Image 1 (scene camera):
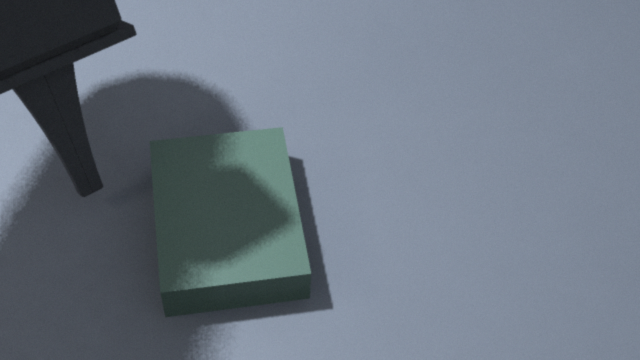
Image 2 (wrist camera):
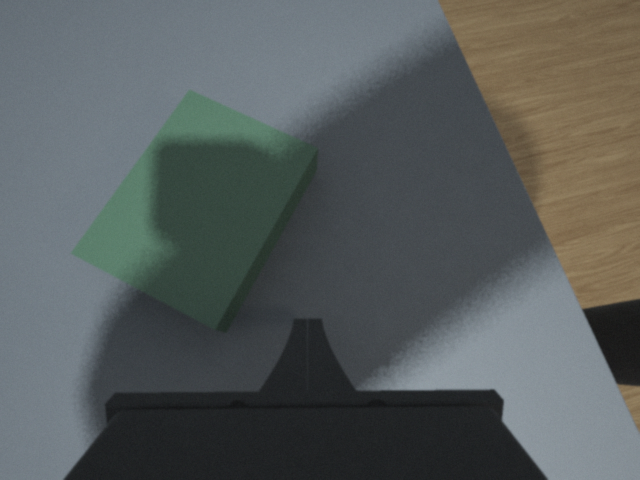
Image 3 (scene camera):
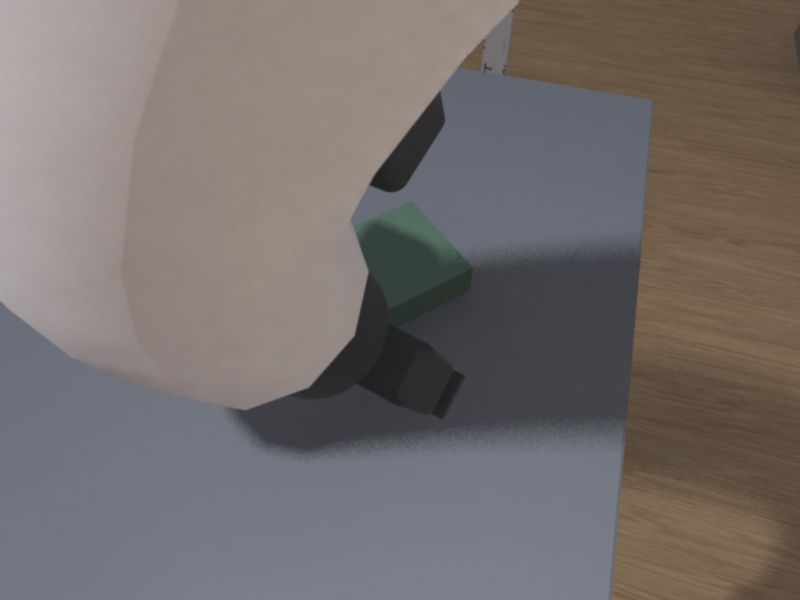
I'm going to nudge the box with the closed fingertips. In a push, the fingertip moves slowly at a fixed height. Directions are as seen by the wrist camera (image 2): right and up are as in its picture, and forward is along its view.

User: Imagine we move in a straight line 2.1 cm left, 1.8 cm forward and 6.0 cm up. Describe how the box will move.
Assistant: It slides, and turns counterclockwise by about 20° (seen from above).
